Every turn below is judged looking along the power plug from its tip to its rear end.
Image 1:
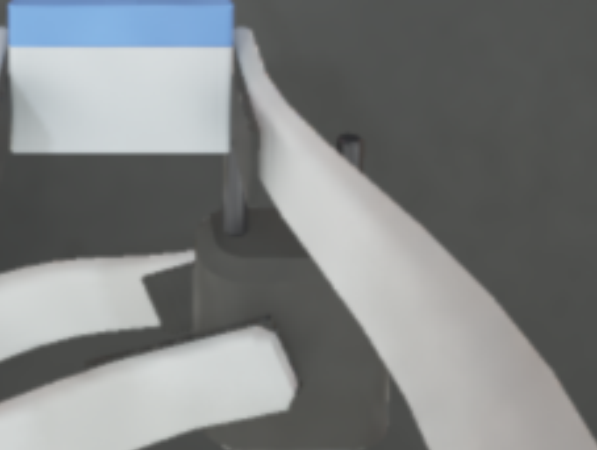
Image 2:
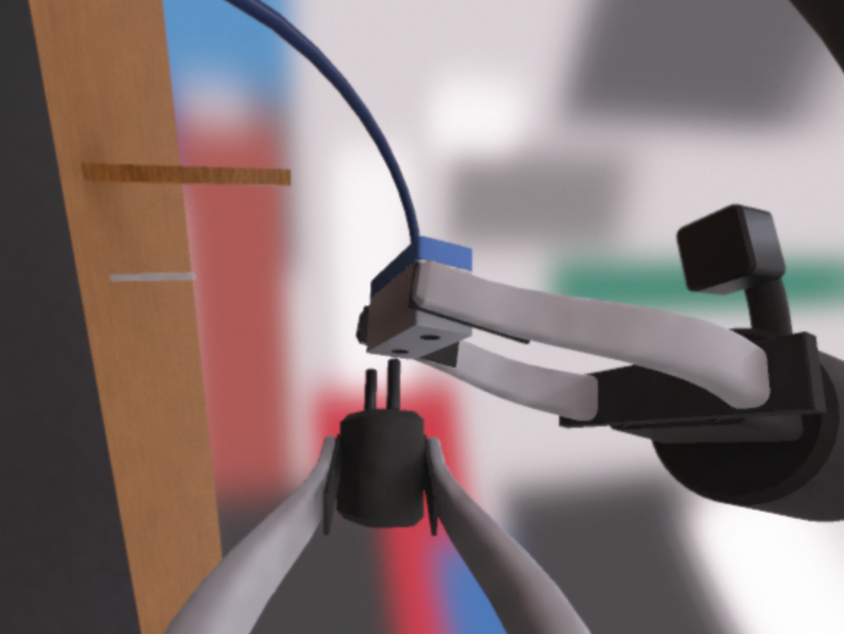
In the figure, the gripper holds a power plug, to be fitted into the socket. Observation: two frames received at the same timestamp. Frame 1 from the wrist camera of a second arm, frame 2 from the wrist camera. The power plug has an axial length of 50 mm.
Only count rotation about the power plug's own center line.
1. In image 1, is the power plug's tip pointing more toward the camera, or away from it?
toward

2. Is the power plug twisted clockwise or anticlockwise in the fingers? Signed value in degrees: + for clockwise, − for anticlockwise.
-24
